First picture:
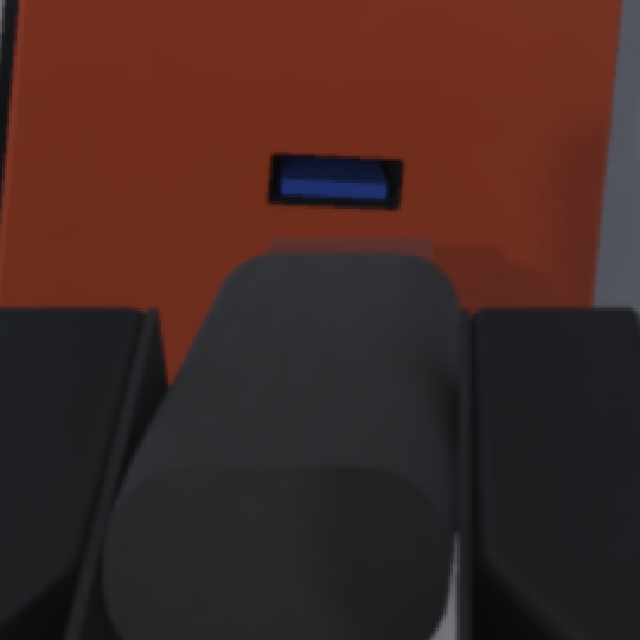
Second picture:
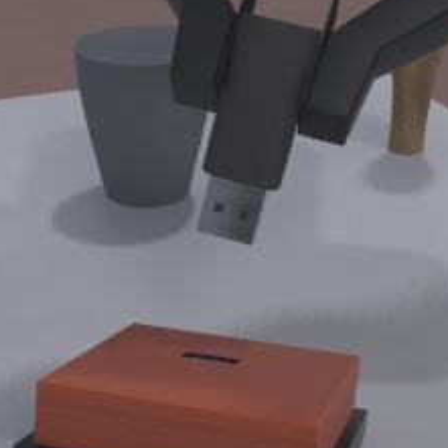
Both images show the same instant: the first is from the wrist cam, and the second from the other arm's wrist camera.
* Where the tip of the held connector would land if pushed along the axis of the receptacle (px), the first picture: [328, 170]
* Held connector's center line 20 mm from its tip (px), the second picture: [250, 141]
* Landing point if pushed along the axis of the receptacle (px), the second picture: [213, 359]
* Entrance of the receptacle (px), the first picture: [336, 181]
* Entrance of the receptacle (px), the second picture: [210, 358]
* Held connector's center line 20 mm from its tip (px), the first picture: [326, 370]
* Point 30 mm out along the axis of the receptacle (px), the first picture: [365, 296]
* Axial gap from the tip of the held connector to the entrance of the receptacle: 26.7 mm
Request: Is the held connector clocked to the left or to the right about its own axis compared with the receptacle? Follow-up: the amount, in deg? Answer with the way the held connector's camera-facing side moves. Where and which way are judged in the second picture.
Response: 5 degrees right
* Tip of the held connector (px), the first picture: [352, 266]
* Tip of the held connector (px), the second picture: [225, 236]
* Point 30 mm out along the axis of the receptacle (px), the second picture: [224, 219]
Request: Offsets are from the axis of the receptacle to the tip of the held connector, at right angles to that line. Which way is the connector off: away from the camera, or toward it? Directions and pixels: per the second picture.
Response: toward
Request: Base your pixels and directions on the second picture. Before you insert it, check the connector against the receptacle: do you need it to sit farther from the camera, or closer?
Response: Farther
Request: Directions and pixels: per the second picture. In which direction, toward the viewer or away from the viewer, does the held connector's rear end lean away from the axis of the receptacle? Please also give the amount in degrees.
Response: 2 degrees toward
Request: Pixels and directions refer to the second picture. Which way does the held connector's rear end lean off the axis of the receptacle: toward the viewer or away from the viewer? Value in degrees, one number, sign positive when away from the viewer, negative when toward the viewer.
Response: -2
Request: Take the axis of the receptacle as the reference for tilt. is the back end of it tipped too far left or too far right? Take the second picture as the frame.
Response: right
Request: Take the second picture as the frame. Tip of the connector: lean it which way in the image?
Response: Right
